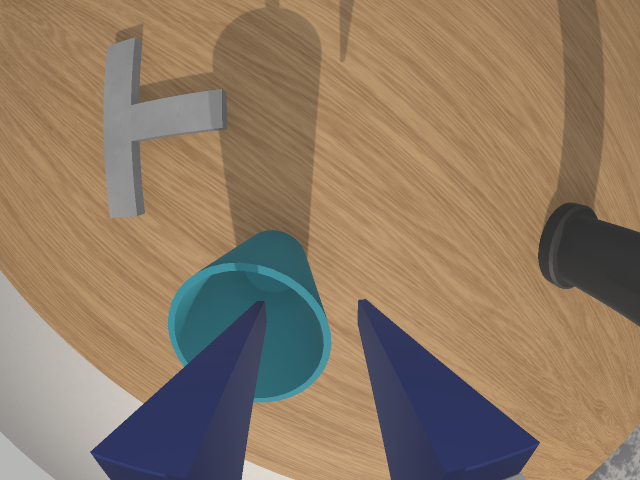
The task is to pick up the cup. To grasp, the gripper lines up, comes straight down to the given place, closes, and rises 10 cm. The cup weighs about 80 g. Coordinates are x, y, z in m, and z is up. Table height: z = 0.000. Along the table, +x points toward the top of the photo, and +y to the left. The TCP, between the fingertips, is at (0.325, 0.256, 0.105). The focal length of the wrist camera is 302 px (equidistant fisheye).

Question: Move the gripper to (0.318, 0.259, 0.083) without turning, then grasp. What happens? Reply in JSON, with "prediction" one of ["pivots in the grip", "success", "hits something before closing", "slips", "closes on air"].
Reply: {"prediction": "success"}

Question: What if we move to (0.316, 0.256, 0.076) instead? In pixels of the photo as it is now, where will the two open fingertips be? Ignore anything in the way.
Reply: (273, 302) and (349, 301)

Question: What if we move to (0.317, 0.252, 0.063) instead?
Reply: (282, 292) and (353, 291)

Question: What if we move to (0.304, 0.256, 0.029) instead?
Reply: (281, 289) and (340, 289)

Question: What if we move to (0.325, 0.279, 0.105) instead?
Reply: (220, 310) and (309, 311)

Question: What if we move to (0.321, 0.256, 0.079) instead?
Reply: (272, 298) and (350, 296)

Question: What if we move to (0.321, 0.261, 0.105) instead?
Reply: (257, 320) and (348, 319)

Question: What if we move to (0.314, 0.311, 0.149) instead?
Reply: (125, 380) and (222, 393)

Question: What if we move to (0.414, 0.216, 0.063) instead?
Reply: (345, 124) and (419, 128)
